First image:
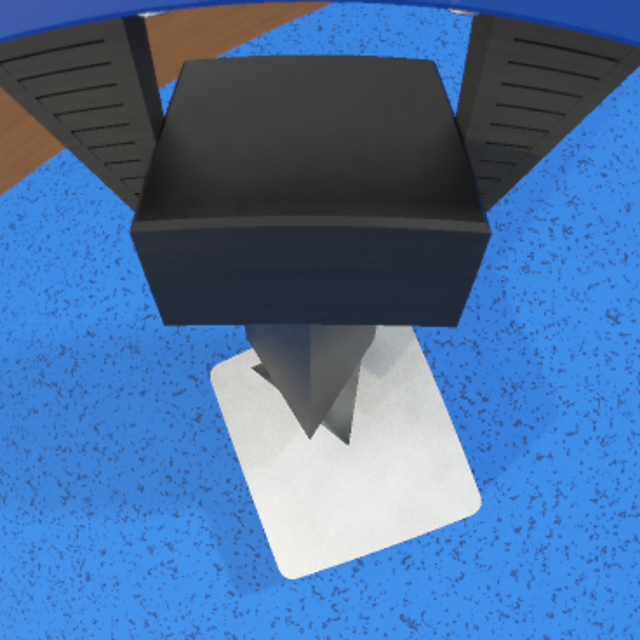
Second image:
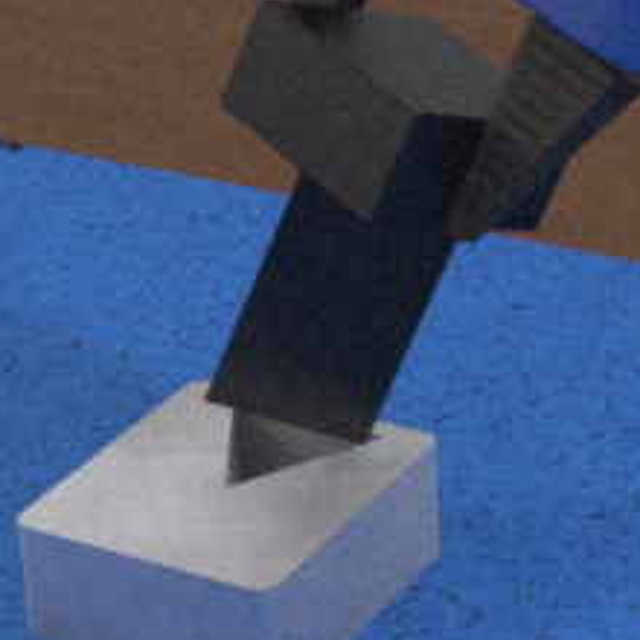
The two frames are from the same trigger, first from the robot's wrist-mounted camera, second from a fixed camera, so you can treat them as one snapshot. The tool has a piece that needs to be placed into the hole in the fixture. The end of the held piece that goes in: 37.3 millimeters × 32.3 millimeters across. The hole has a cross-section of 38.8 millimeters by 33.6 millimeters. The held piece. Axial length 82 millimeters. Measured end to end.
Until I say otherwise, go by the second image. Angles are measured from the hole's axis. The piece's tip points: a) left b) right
a

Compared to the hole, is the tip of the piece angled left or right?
Left.

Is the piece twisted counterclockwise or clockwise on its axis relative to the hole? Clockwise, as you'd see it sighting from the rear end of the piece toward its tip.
clockwise

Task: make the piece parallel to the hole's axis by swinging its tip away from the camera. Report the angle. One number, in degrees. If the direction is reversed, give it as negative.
+2

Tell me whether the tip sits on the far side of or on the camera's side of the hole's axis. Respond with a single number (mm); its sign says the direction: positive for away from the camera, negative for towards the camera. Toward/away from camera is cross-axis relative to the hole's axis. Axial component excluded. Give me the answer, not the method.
+1.2

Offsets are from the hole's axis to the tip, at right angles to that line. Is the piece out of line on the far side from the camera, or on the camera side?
On the far side from the camera, 1.2 mm.
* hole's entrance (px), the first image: [321, 376]
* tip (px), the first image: [310, 369]
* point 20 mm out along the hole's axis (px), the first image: [305, 365]
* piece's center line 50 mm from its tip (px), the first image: [310, 246]
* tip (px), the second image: [277, 399]
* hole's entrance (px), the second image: [281, 441]
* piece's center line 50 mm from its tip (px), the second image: [364, 197]
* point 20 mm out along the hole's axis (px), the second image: [275, 359]
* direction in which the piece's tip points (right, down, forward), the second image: [-0.37, 0.85, 0.38]
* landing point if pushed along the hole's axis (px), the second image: [279, 438]
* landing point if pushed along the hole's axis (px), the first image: [317, 374]

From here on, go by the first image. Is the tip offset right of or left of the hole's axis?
left

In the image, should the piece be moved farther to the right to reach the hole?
Yes

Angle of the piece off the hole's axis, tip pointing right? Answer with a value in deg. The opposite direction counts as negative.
-12
